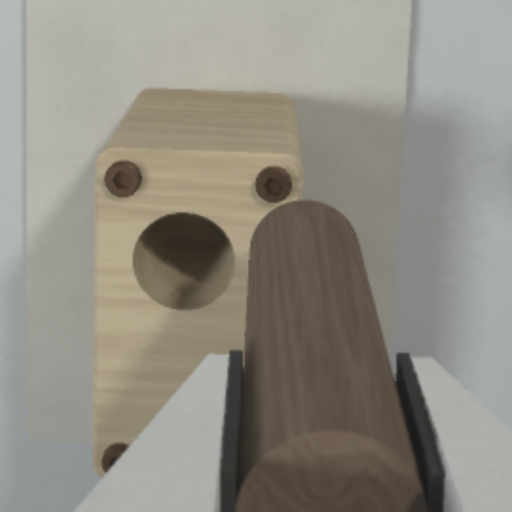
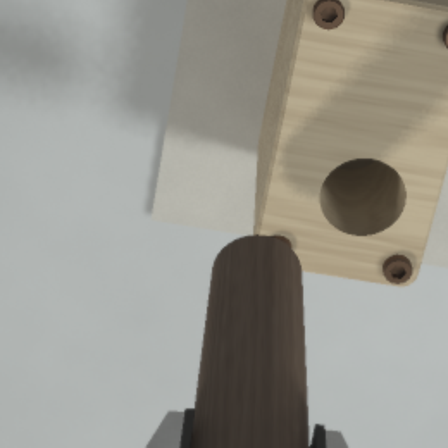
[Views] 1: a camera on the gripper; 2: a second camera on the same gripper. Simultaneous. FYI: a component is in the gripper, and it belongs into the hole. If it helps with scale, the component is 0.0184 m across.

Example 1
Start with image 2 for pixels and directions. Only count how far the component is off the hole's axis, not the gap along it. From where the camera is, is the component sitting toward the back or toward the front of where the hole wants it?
back

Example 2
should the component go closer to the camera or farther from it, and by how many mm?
closer to the camera, 5 mm

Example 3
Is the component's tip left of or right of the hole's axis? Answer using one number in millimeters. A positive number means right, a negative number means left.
-24

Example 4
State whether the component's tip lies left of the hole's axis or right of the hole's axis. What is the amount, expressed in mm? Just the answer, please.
Left, 24 mm
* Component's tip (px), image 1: (304, 253)
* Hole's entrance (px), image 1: (183, 261)
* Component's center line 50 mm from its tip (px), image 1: (320, 408)
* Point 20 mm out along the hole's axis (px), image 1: (173, 305)
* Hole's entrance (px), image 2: (363, 197)
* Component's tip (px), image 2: (257, 274)
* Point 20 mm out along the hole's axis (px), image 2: (371, 246)
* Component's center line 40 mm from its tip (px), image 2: (251, 416)
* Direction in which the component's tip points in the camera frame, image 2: [-0.02, -0.31, 0.95]
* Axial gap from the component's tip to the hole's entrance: 20 mm
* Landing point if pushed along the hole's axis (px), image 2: (259, 222)
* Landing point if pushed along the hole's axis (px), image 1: (300, 213)
